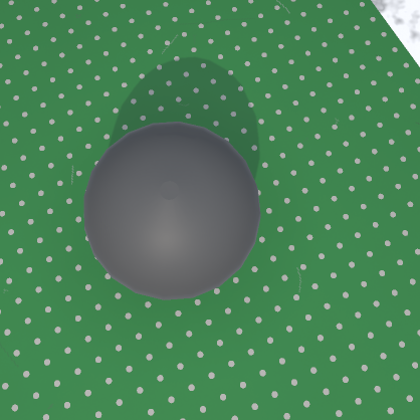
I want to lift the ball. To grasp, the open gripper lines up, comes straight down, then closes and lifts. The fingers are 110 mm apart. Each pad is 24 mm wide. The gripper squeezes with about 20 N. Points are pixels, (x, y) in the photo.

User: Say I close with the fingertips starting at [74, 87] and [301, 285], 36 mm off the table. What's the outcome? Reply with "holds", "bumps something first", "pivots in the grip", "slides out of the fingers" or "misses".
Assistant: holds
